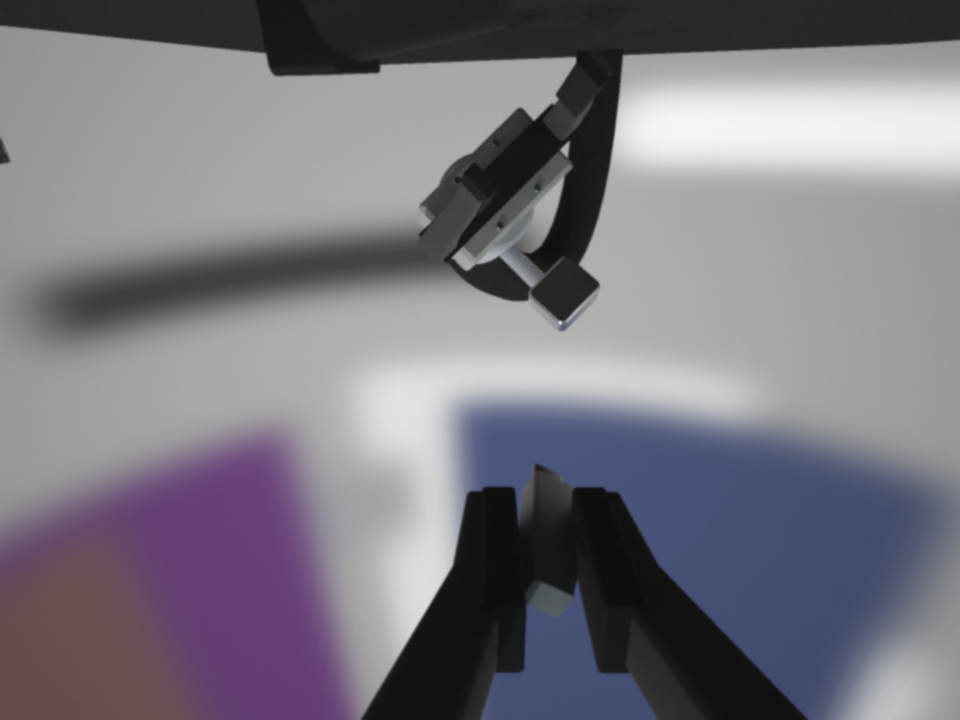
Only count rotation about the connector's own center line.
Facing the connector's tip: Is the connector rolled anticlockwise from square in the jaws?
Yes

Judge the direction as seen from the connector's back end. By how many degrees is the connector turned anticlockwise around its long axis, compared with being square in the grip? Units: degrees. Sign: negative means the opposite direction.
-26

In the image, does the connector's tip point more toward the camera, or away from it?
Away
